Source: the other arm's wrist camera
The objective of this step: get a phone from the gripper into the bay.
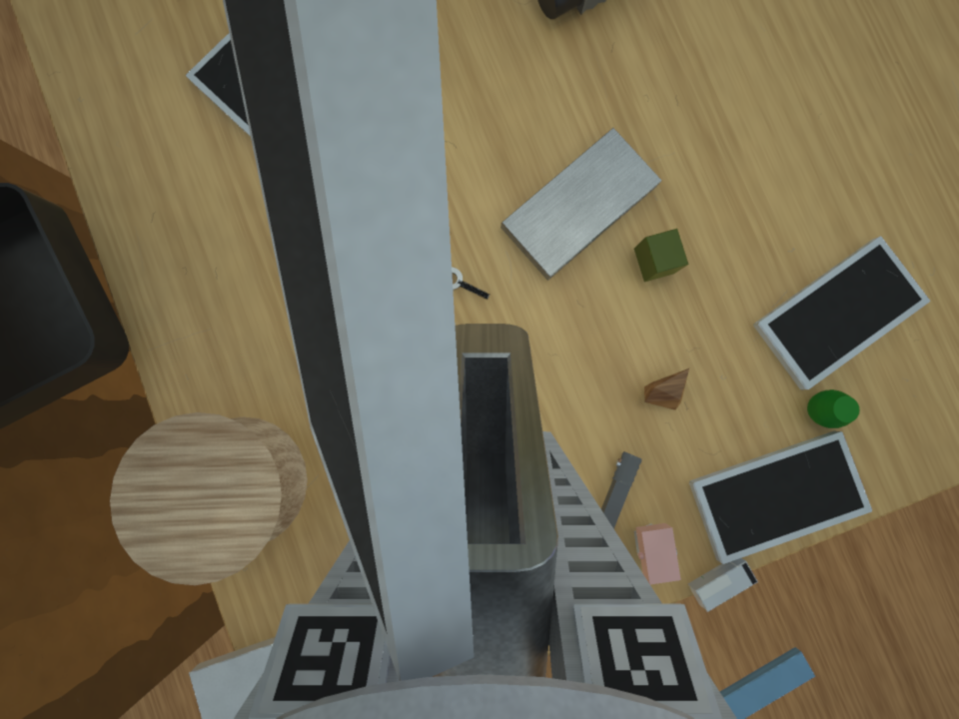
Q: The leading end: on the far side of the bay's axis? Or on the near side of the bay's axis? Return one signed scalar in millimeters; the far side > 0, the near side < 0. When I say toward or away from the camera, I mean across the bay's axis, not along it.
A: -24.9
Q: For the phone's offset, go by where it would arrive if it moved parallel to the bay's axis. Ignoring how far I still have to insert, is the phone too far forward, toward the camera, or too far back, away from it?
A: It's too far forward.
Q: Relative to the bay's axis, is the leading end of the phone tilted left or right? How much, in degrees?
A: 1° right
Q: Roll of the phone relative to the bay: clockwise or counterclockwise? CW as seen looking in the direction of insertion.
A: counterclockwise
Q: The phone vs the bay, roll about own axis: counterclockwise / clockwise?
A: counterclockwise
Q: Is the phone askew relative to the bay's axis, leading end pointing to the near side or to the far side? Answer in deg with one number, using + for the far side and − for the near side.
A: -2
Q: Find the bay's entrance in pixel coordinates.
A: (486, 426)
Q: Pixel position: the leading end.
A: (372, 519)
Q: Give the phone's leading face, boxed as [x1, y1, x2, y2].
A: [317, 425, 462, 684]
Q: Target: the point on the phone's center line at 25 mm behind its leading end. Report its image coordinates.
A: (350, 376)
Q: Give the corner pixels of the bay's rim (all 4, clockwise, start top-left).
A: (464, 354), (507, 354), (520, 540), (452, 540)
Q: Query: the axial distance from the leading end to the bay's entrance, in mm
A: 2.3
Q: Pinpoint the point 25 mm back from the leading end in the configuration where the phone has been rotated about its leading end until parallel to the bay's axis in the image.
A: (353, 380)
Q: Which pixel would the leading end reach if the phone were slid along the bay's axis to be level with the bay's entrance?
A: (374, 530)
